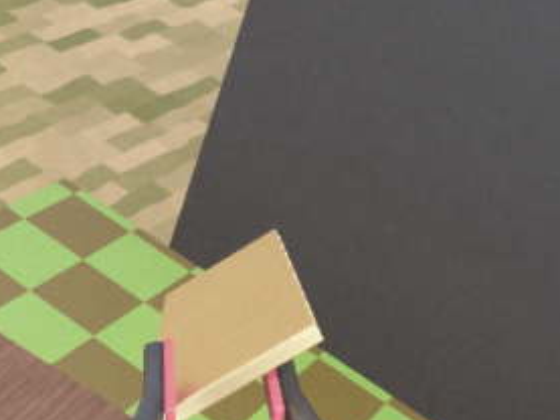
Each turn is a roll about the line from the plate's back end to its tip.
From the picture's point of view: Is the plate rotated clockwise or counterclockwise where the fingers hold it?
counterclockwise
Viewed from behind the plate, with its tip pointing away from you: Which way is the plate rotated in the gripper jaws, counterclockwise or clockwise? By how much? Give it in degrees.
counterclockwise, 31°
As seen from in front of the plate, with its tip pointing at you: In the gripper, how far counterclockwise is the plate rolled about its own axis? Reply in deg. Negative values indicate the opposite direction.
-31
